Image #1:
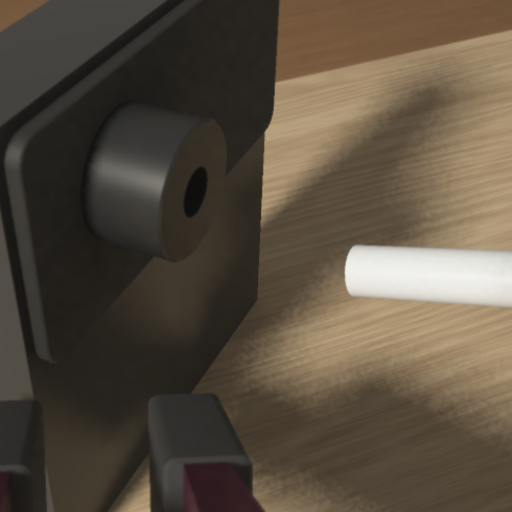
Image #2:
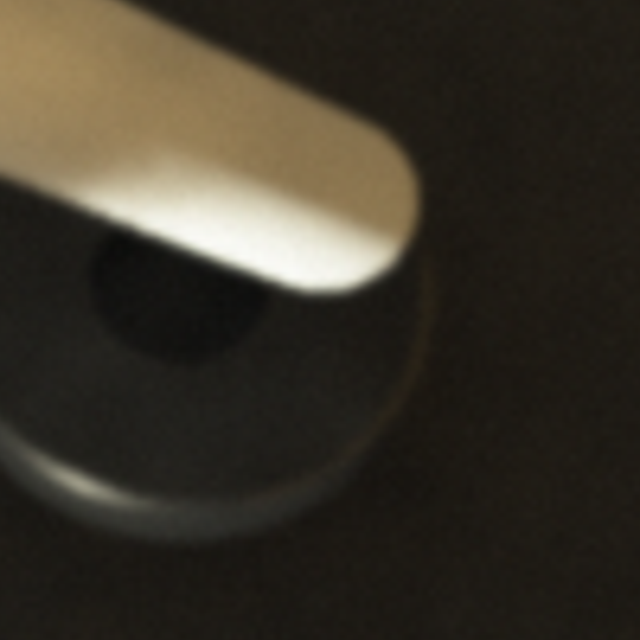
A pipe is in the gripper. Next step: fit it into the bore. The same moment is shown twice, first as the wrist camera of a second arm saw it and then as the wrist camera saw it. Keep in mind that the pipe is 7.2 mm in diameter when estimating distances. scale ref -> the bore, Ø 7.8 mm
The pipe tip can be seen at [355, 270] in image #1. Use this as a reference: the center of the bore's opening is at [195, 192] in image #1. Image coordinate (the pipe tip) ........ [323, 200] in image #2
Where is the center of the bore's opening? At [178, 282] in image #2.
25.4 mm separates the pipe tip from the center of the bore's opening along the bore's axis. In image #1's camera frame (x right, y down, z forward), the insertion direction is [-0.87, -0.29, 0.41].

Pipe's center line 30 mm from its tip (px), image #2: [107, 107]
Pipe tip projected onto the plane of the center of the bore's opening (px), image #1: [192, 223]
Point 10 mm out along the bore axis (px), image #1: [258, 209]
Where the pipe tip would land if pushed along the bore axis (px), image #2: [295, 294]
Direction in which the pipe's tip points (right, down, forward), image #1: [-0.81, -0.06, 0.58]
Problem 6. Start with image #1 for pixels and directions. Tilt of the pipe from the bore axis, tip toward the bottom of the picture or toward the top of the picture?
Down
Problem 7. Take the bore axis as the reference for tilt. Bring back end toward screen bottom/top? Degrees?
Toward screen bottom, 13°
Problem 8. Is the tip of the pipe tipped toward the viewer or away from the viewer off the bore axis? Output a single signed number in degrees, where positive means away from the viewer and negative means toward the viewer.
+11
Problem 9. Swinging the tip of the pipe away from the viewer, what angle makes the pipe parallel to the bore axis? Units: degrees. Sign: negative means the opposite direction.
-11
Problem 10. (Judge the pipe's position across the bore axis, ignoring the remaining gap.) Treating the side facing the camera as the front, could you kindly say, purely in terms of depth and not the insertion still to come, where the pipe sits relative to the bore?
Behind it
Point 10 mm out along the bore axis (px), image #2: [183, 248]
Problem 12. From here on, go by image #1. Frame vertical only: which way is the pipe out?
Toward the bottom
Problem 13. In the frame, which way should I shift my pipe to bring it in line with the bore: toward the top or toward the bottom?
top
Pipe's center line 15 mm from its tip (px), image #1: [465, 276]
